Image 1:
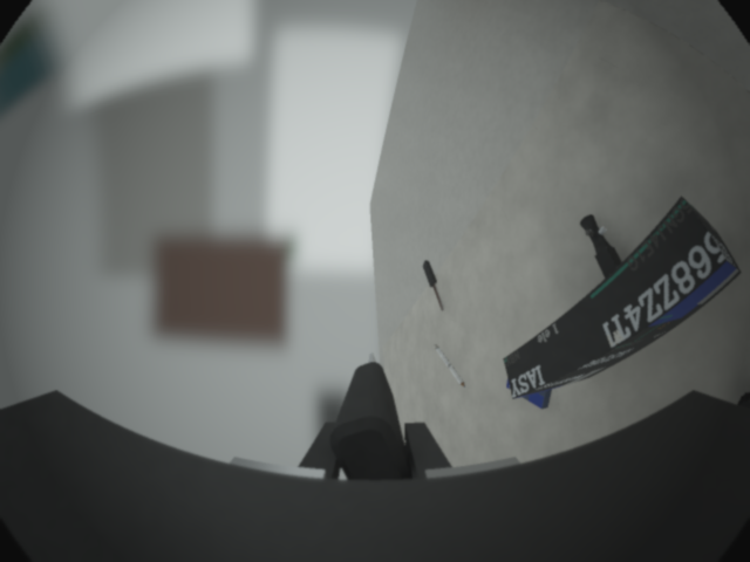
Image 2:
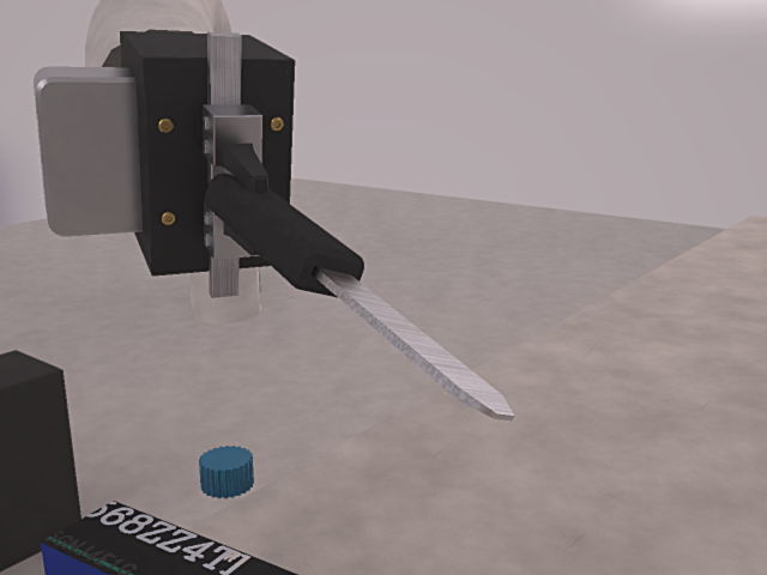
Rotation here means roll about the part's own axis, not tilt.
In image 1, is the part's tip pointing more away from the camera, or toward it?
Away

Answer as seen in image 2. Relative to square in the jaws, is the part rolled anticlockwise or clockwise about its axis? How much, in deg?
Clockwise, 20 deg

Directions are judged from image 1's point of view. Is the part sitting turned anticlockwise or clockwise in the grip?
Anticlockwise

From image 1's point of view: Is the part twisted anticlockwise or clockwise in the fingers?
Anticlockwise
